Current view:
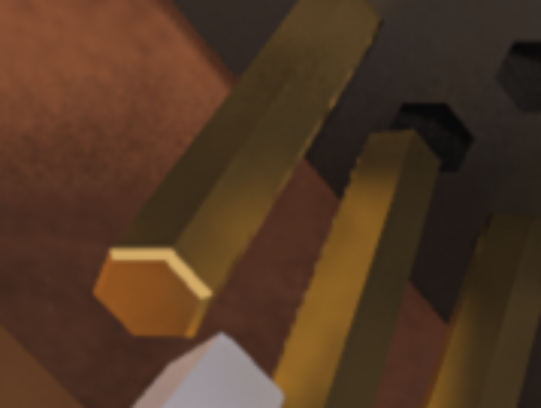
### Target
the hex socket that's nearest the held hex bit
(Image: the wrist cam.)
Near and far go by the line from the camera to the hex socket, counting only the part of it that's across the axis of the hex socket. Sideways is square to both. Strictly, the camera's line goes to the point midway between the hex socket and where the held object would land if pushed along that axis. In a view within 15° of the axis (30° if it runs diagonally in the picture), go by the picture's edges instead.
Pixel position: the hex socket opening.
(429, 138)

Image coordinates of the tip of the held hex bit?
(398, 162)

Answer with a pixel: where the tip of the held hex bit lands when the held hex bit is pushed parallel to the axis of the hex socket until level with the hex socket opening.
(404, 148)

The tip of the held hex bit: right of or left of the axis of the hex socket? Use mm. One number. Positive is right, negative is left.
-1.8

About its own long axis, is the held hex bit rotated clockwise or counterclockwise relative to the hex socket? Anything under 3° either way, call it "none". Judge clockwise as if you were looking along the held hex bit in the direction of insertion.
none

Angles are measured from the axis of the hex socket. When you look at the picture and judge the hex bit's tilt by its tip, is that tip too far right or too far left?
The tip is too far left.

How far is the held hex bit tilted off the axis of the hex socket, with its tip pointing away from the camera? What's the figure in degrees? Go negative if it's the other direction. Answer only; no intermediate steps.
6.0

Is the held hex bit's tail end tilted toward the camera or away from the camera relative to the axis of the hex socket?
Toward

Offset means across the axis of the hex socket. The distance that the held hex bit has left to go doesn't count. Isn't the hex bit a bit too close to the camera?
No

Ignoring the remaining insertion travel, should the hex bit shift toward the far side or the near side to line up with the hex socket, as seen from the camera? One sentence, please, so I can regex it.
It should shift toward the near side.
